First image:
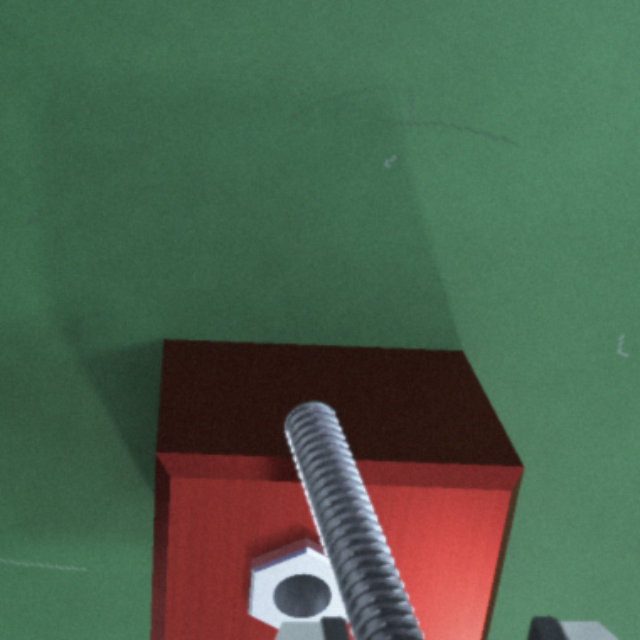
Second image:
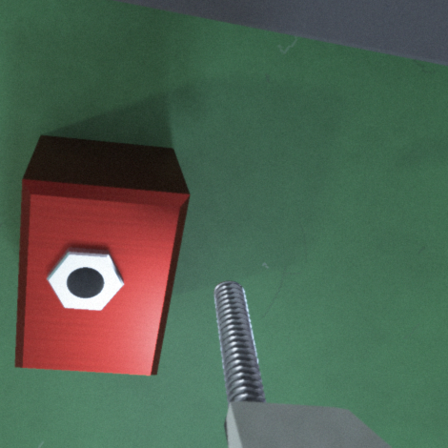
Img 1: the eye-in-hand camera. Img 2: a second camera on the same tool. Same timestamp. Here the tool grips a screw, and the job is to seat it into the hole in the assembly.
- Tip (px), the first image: (309, 420)
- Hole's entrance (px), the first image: (302, 596)
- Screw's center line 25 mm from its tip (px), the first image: (383, 624)
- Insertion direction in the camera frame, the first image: [0.01, -0.34, 0.94]
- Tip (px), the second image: (228, 290)
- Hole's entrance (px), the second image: (85, 283)
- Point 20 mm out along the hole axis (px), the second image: (79, 361)
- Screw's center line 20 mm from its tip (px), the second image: (243, 381)
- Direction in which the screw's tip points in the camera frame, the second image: [0.06, -0.49, 0.87]
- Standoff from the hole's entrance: 1.5 mm
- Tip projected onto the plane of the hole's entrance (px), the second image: (226, 285)
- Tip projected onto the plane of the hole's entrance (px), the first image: (307, 411)
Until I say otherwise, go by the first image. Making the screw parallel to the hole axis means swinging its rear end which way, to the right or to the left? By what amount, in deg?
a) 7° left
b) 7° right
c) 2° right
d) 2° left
a
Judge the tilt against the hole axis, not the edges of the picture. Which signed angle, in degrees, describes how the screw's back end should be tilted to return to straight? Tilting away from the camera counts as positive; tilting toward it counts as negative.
-7°
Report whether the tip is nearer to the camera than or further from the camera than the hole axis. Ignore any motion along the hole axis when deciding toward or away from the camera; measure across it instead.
Nearer
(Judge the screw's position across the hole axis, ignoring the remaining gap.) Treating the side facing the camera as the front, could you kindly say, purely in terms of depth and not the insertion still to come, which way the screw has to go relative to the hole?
Toward the back
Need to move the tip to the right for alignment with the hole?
No
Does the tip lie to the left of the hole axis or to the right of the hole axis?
Right
